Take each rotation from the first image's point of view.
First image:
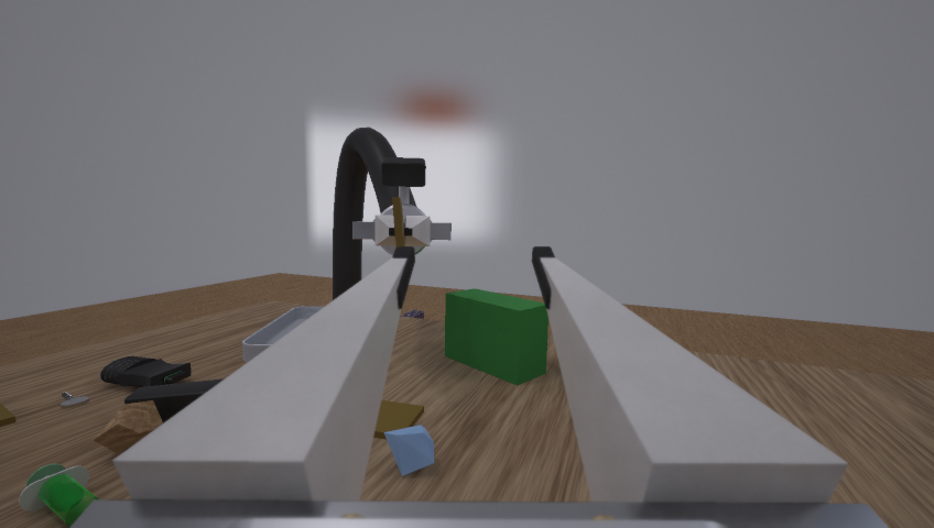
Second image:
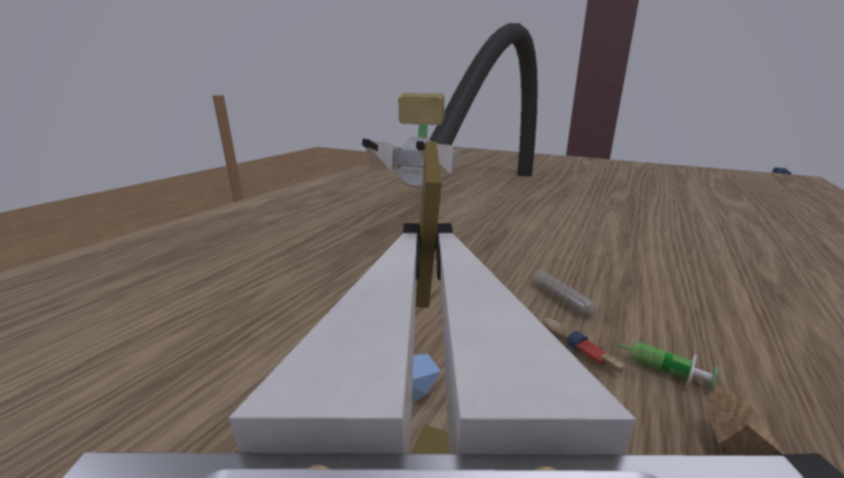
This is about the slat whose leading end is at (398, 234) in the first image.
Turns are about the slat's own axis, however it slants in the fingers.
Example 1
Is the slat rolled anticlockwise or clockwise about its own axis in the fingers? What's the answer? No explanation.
Anticlockwise
